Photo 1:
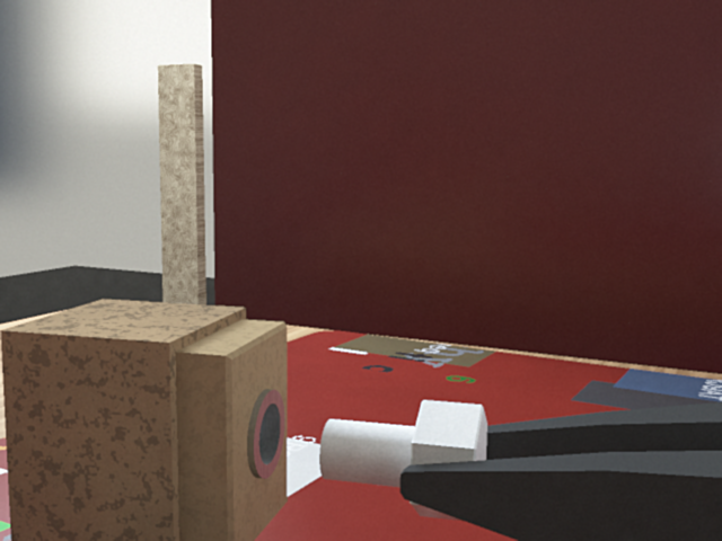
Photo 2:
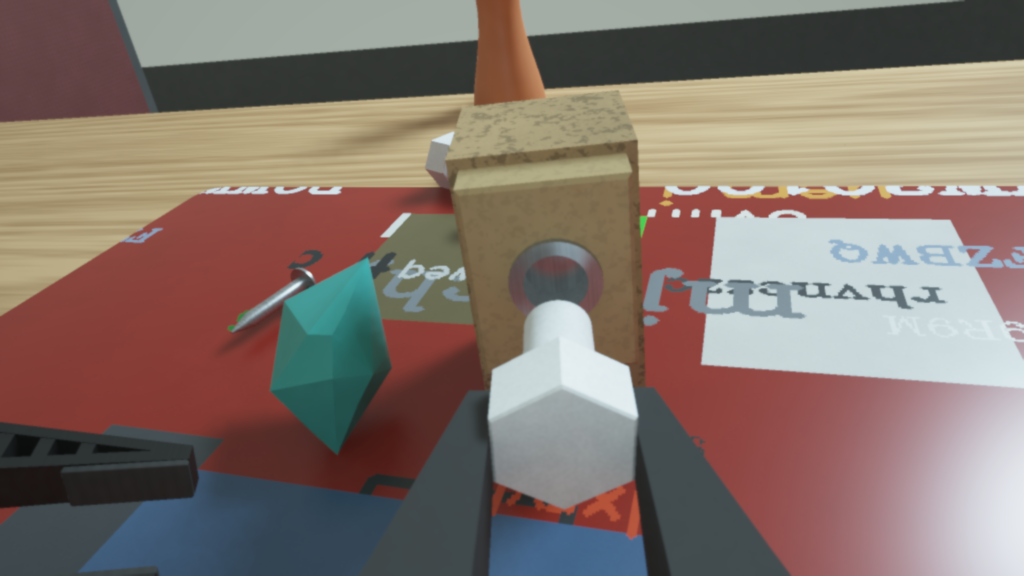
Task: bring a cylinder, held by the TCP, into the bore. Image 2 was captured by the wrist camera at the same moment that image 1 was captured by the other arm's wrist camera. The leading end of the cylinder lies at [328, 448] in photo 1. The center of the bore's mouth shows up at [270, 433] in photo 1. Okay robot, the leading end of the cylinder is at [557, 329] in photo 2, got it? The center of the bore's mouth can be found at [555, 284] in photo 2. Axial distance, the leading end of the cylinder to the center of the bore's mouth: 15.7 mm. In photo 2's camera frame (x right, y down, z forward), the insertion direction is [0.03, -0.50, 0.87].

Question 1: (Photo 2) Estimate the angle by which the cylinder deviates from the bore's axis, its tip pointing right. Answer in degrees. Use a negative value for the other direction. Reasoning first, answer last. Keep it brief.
Tip at [557, 329]
30 mm back along its center line: [561, 419]
If it were straight, that would be at [561, 419]
The difference has a component of 0.0 px left
At about 5.41 px/mm, that's 0.0 / 5.41 = 0.0 mm
Its back end leans asin(0.0 / 30) = 0° that way
Final answer: 0
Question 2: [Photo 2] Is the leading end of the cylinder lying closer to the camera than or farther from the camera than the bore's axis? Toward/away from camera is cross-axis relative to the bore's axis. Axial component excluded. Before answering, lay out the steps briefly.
Photo 2: tip at [557, 329], bore at [555, 284]
Photo 1: tip at [328, 448], bore at [270, 433]
Let g be the gap along the axis, d the offset away from photo 2's camera, and s the offset to the right in photo 2
s ≈ -0.1 mm
In photo 2 it looks 10.0 mm out along the axis: 0.5 g + 0.87 d = 10.0
In photo 1 it looks 15.0 mm out along the axis: 0.94 g + 0.1 d + 0.32 s = 15.0
Solving: g = 15.7 mm, d = 2.5 mm
Final answer: Farther
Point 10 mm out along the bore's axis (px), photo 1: [307, 437]
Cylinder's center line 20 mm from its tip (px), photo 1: [405, 456]
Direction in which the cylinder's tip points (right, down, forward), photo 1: [-0.97, -0.04, 0.25]
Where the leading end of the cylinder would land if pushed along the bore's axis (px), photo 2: [555, 293]
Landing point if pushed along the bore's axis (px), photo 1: [270, 443]
